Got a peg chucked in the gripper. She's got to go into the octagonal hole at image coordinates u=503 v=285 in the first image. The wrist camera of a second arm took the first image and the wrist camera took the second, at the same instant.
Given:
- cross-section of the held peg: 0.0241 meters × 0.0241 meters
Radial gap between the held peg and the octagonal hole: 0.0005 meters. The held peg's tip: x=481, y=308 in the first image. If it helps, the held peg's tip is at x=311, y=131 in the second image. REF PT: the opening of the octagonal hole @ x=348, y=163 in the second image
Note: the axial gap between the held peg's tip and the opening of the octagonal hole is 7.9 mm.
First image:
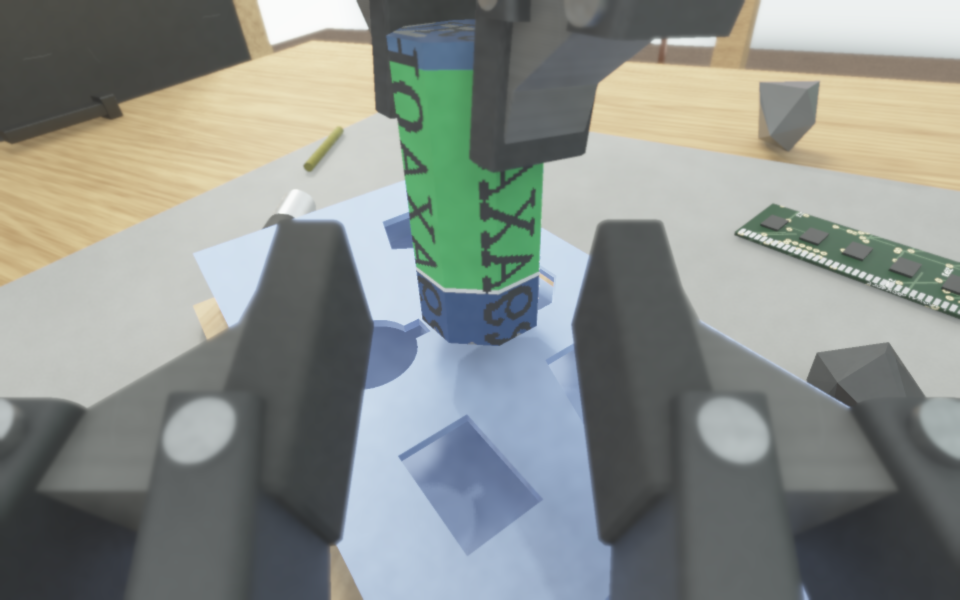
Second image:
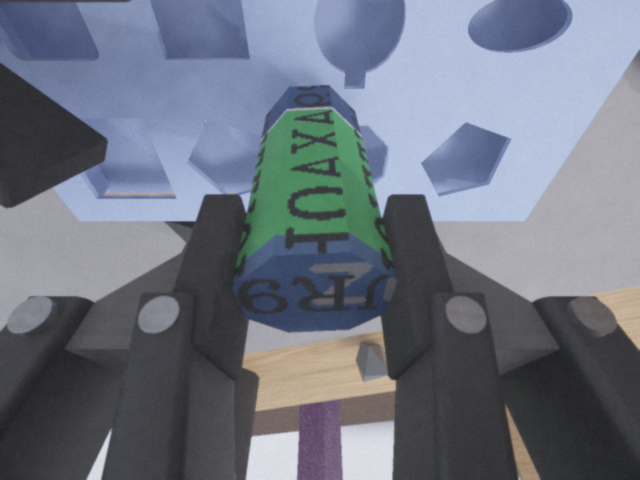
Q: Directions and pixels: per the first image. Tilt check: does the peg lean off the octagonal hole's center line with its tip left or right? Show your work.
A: Tip at x=481, y=308
50 mm back along its center line: x=471, y=55
If it were straight, that would be at x=462, y=59
The difference has a component of 9.1 px right
At about 6.37 px/mm, that's 9.1 / 6.37 = 1.4 mm
Its back end leans asin(1.4 / 50) = 2° that way, so its tip points left
Answer: left
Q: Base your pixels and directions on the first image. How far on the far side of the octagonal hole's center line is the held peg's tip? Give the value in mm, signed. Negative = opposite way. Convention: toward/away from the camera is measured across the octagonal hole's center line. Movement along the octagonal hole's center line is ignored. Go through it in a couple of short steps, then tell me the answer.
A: The first image: tip at x=481, y=308, octagonal hole at x=503, y=285
The second image: tip at x=311, y=131, octagonal hole at x=348, y=163
Let g be the gap along the axis, d the offset away from the first image's camera, and s the offset to the right in the first image
s ≈ -5.4 mm
In the first image it looks -4.7 mm out along the axis: 0.8 g + 0.6 d + 0.02 s = -4.7
In the second image it looks -9.0 mm across the axis (right is positive): 0.7 d - 0.71 s = -9.0
Solving: g = 8.0 mm, d = -18.3 mm
Answer: -18.3
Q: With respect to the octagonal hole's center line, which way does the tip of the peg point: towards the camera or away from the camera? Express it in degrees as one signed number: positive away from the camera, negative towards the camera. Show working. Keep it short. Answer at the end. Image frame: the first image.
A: Tip at x=481, y=308
50 mm back along its center line: x=471, y=55
If it were straight, that would be at x=462, y=59
The difference has a component of 4.6 px away from the camera
At about 1.59 px/mm, that's 4.6 / 1.59 = 2.9 mm
Its back end leans asin(2.9 / 50) = 3° that way, so its tip points towards the camera
Answer: -3
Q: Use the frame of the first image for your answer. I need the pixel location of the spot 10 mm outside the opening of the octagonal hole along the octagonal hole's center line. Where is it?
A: x=502, y=252
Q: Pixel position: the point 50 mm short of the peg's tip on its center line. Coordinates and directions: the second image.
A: x=315, y=281
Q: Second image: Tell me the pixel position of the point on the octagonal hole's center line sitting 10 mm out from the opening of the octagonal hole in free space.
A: x=350, y=180
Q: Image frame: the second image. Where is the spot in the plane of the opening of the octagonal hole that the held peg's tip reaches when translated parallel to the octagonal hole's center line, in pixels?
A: x=312, y=119
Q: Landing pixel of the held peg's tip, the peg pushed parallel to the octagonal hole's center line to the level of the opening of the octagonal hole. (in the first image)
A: x=483, y=335
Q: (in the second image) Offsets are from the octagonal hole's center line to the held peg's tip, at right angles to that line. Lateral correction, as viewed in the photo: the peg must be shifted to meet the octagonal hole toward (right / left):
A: Right
